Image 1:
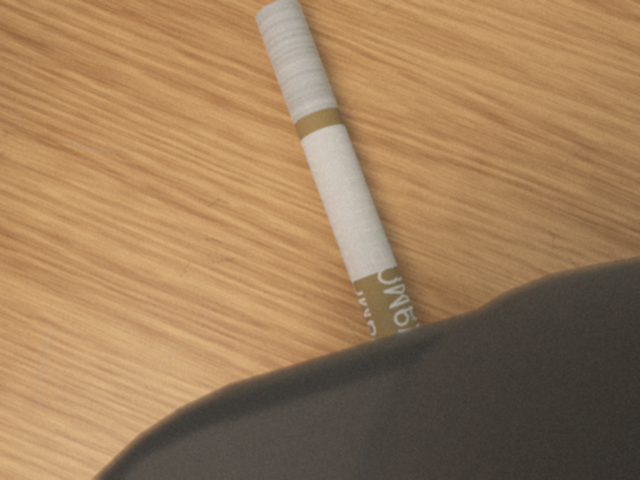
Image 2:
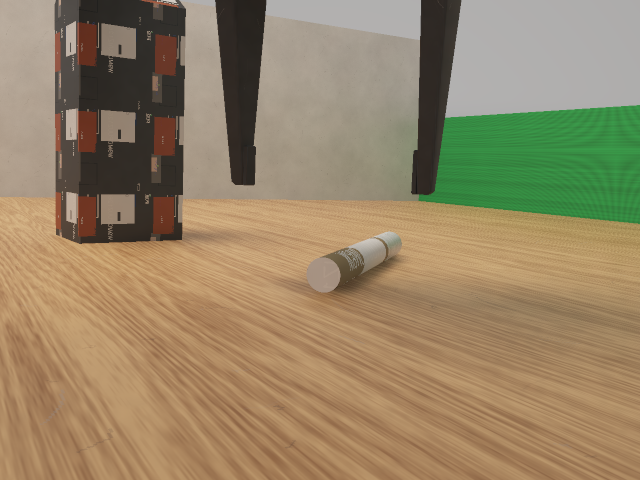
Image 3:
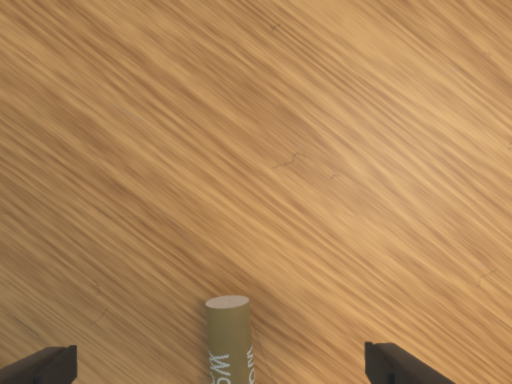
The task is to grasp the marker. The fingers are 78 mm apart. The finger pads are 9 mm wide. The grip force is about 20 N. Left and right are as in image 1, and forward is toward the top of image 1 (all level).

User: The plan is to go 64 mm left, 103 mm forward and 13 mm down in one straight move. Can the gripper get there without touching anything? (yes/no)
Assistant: yes
